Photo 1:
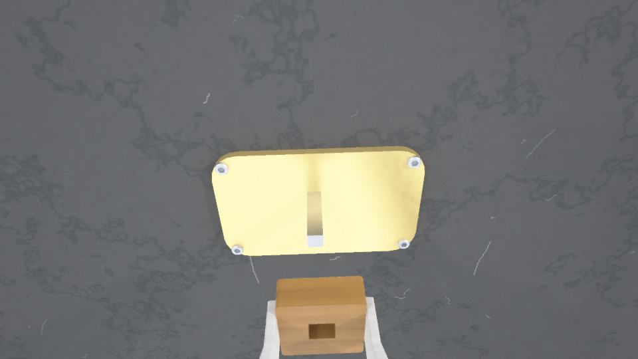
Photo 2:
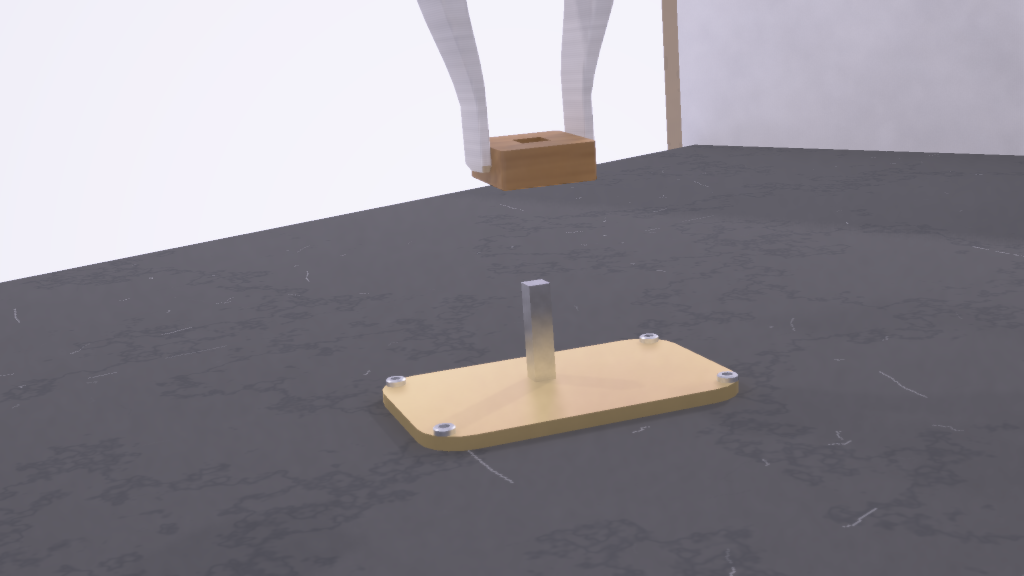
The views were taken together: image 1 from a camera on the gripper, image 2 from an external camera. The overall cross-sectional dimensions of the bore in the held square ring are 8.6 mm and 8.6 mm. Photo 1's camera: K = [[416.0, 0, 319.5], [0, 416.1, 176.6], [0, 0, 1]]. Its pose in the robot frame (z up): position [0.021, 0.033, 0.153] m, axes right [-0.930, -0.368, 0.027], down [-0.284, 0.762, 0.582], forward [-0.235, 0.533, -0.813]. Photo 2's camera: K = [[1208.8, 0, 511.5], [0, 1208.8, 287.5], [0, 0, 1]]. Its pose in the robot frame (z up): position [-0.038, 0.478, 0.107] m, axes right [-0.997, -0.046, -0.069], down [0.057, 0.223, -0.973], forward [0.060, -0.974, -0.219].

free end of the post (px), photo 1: [315, 241]
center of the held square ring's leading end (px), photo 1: [320, 302]
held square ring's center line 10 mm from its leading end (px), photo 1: [321, 329]
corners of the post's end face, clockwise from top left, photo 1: [307, 235], [323, 235], [323, 246], [307, 247]
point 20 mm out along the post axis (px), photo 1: [316, 280]
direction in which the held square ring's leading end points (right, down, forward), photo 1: [-0.03, -0.62, 0.79]
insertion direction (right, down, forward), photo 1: [-0.03, -0.58, 0.81]
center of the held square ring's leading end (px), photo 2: [532, 178]
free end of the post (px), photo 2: [535, 282]
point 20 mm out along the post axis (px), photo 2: [530, 213]
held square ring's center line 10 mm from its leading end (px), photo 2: [531, 142]
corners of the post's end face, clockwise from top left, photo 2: [521, 282], [541, 279], [550, 283], [529, 286]
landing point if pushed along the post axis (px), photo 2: [539, 281]
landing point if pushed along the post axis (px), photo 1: [318, 241]
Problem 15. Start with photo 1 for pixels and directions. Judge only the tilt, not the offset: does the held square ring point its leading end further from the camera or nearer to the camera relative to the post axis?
nearer
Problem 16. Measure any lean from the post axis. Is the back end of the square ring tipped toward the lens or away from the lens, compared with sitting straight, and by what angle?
Away from the lens, 2°
